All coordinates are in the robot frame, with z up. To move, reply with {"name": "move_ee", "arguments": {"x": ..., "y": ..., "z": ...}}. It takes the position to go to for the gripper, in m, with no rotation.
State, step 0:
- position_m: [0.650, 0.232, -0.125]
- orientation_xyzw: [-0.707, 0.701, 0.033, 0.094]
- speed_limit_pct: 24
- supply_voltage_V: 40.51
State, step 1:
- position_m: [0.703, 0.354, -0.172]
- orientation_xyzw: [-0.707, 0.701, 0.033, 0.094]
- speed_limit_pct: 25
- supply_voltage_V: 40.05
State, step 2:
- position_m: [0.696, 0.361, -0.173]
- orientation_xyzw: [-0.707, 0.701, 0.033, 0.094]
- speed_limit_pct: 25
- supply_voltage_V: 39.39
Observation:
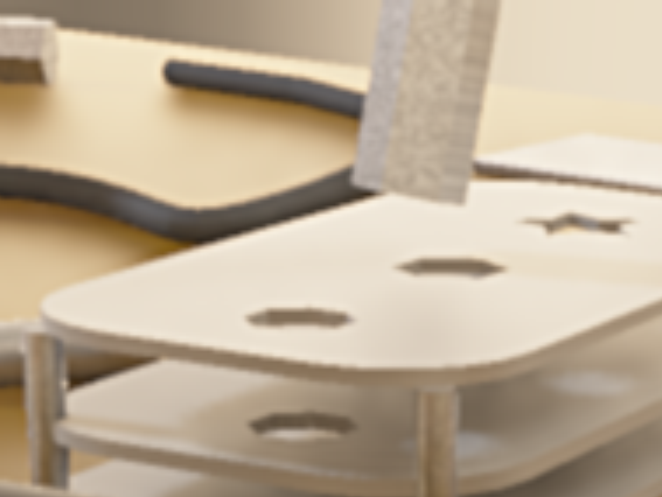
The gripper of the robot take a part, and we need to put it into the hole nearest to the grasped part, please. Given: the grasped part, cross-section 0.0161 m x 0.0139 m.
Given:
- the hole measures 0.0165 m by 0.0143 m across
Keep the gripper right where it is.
{"name": "move_ee", "arguments": {"x": 0.696, "y": 0.361, "z": -0.173}}
